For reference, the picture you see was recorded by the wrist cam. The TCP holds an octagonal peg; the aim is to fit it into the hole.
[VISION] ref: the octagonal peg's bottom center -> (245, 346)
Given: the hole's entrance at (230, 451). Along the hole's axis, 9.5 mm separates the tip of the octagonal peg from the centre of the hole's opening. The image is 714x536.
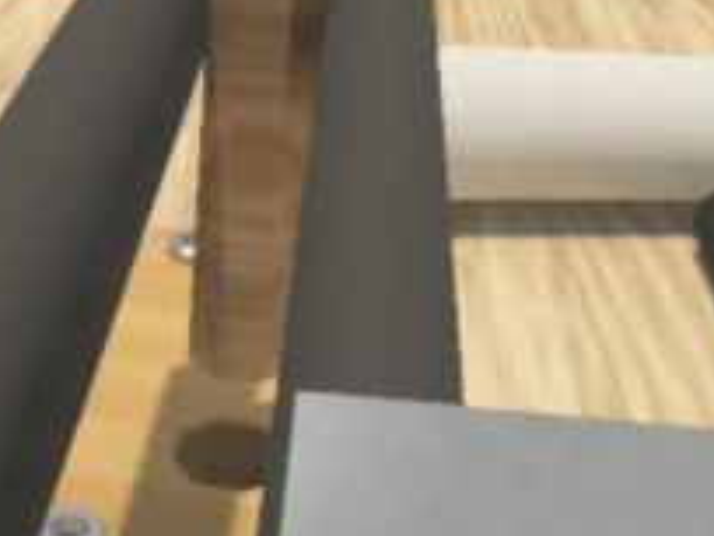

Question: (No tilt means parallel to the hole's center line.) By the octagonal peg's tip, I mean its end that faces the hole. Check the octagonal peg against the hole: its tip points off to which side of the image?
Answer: Right
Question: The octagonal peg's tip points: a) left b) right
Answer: b
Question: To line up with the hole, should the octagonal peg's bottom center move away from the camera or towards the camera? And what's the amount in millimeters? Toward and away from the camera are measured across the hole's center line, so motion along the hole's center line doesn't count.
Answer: 0.0 mm
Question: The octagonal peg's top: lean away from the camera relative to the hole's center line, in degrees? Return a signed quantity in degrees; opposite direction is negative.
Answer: -5
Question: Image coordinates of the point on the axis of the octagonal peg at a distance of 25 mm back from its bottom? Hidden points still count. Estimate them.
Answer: (266, 55)
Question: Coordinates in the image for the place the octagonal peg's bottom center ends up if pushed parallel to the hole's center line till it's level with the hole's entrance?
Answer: (230, 451)
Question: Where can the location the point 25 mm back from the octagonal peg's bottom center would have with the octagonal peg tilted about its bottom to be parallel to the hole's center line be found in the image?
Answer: (288, 48)
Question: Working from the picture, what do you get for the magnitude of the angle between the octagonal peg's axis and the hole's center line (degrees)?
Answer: 6 degrees
